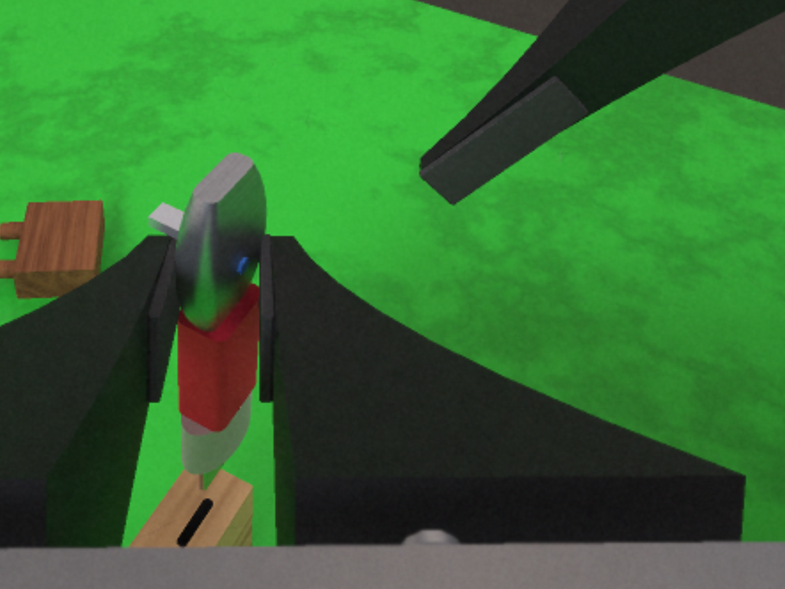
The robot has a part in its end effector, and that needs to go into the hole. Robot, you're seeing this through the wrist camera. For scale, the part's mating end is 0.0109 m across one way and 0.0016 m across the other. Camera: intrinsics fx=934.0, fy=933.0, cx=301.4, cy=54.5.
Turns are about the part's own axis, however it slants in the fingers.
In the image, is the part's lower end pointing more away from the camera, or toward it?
away
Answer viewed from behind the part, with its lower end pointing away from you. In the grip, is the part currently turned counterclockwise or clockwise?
clockwise
